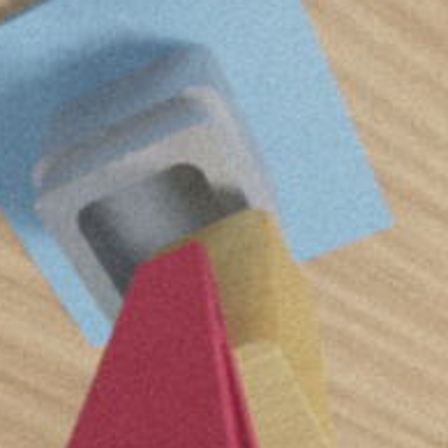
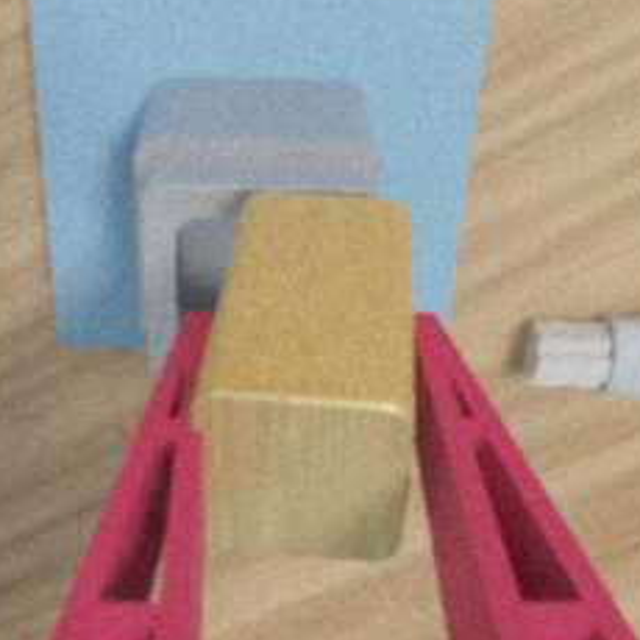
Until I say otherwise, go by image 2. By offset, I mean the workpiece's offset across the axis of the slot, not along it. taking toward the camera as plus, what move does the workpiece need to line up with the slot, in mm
-8.1 mm

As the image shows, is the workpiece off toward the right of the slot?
Yes

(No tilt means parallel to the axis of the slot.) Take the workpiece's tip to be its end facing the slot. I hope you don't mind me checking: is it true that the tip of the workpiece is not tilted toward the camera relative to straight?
No

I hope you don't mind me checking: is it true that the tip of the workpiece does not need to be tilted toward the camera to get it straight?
Yes

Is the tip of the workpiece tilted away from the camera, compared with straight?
No

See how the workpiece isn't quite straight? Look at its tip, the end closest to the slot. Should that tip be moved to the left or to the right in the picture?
Left
